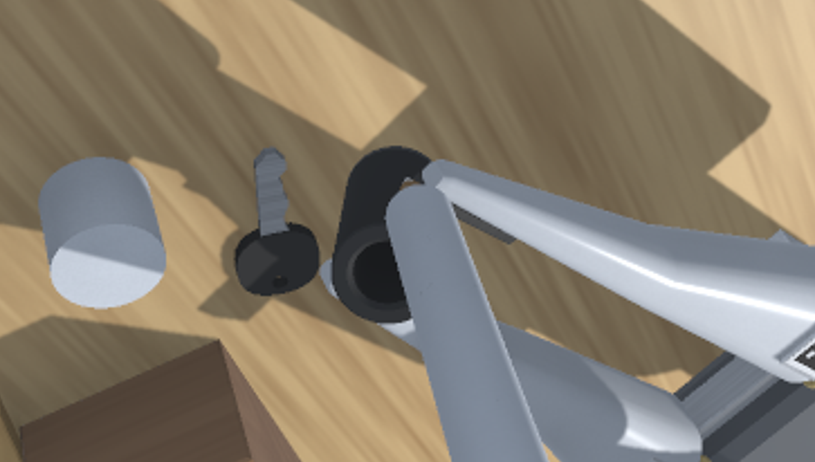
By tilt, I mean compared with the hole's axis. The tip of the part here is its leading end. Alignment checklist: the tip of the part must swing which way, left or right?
right
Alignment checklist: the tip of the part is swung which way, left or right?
left
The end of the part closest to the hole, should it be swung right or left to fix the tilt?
It should be swung right.
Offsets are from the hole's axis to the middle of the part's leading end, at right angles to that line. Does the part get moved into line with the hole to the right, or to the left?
left
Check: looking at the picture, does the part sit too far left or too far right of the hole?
Too far right
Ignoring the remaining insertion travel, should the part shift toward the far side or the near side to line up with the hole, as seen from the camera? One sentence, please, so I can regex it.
It should shift toward the far side.
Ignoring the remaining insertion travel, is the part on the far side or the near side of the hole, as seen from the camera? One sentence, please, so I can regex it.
It is on the near side.
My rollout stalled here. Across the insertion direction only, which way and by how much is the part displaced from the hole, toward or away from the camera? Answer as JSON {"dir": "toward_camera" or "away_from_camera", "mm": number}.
{"dir": "toward_camera", "mm": 18}
